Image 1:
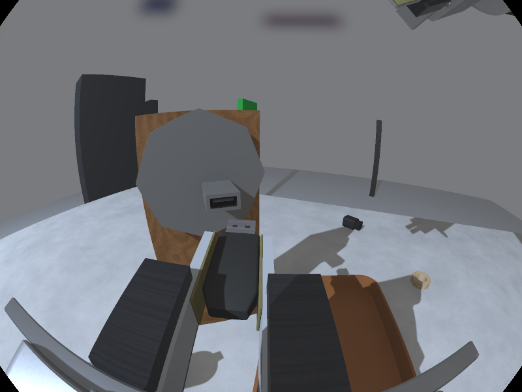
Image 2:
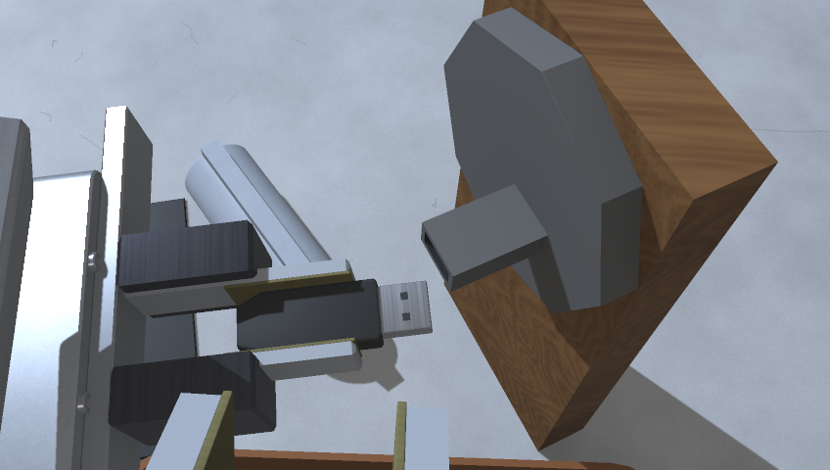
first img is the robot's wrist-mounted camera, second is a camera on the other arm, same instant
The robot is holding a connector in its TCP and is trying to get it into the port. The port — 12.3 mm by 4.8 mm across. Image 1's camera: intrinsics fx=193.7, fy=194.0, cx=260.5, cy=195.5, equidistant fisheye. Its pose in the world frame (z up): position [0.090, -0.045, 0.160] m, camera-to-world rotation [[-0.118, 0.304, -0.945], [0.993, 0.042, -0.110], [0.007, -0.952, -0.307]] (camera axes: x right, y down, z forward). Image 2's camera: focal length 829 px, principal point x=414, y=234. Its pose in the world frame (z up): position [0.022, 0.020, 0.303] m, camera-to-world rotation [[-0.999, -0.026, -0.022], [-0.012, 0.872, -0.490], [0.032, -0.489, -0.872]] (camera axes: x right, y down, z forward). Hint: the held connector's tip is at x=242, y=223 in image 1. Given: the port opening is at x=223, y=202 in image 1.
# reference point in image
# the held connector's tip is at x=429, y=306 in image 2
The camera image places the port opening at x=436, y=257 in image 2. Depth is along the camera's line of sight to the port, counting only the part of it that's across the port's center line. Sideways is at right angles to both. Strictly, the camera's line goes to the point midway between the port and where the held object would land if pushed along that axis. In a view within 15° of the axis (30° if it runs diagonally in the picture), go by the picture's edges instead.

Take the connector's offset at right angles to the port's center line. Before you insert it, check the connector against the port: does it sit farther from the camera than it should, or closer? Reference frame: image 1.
Farther
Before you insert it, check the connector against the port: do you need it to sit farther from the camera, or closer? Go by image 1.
Closer
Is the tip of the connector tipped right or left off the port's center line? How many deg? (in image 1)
Right, 21.3 deg
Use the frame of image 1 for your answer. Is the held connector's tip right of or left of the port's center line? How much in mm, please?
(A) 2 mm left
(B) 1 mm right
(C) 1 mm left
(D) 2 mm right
D
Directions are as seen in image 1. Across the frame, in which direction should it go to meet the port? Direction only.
left
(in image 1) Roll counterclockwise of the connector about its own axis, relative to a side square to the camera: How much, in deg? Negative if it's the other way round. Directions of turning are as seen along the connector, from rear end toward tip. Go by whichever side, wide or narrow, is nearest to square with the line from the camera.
+7.3
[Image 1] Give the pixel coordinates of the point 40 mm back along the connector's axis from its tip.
x=230, y=297
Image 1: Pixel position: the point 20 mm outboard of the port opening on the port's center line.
x=233, y=220
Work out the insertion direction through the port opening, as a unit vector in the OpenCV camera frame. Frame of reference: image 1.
[-0.35, -0.29, 0.89]
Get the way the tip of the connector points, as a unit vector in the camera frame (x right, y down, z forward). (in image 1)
[0.01, -0.41, 0.91]
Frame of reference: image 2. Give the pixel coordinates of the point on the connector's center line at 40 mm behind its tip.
x=264, y=326
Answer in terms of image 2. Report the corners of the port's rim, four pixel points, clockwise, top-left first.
x=425, y=231, x=449, y=273, x=447, y=282, x=424, y=241
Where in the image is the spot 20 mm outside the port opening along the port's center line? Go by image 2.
x=358, y=290
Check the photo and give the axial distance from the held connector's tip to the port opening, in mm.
5 mm
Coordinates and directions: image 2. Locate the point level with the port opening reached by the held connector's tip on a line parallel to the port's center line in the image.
x=447, y=298
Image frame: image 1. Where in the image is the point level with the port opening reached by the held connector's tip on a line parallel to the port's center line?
x=239, y=219
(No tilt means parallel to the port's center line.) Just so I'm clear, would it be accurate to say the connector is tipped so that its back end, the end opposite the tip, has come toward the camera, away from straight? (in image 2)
No
